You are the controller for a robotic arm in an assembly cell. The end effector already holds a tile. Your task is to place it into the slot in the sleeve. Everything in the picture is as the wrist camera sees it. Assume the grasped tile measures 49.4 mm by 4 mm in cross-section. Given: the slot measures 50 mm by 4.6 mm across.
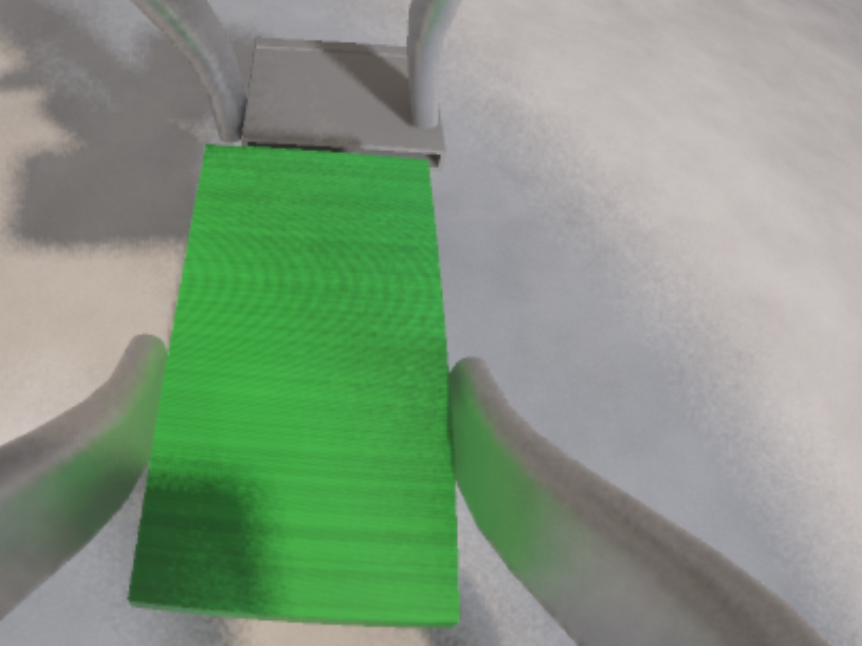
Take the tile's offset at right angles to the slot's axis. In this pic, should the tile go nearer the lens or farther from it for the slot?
Farther
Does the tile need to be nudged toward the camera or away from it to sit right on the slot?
Away from it
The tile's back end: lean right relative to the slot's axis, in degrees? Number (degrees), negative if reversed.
0
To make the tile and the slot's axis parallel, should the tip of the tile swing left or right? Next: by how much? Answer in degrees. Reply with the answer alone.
0°
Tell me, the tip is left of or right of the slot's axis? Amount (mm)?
6.4 mm left
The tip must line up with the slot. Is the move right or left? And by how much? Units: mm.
6.4 mm right
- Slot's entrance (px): (343, 154)
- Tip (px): (317, 157)
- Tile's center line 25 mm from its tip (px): (314, 241)
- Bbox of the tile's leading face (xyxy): [205, 143, 428, 172]
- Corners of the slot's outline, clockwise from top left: (246, 141), (441, 154), (438, 167), (246, 155)
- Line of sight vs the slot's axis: 42°
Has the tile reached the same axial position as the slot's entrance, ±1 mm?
No
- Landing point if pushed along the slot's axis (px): (318, 100)
